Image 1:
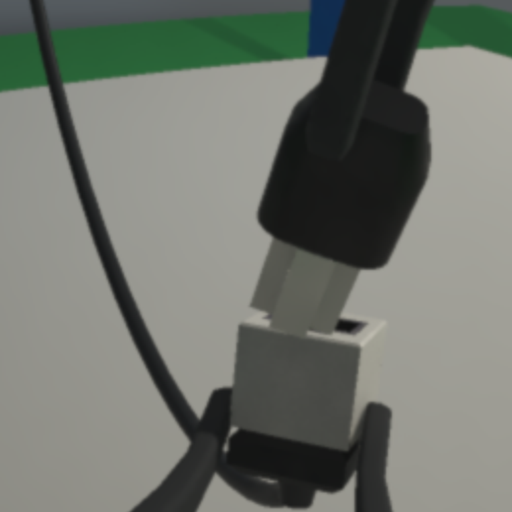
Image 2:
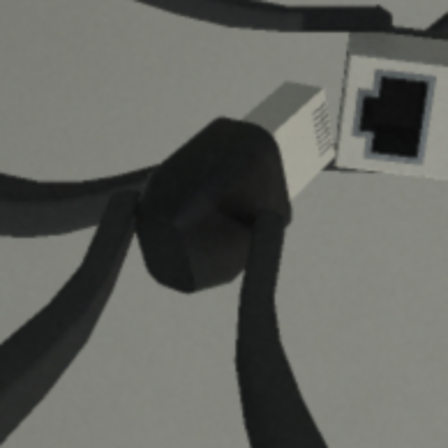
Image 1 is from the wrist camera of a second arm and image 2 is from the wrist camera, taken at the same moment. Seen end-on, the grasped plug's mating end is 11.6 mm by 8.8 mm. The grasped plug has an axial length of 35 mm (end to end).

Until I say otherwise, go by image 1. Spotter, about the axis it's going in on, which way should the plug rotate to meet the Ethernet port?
Clockwise
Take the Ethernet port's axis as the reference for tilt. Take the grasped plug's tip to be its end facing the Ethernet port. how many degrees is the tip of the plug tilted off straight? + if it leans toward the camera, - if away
-33°
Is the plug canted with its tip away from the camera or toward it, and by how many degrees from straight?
Tip away from the camera, 33°
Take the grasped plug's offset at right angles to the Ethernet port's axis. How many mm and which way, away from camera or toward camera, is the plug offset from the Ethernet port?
12.7 mm toward the camera.
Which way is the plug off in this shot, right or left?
It's off to the left.
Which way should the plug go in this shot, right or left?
It should go right.
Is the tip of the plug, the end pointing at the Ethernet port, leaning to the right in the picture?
No
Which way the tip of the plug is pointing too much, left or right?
It points too much to the left.
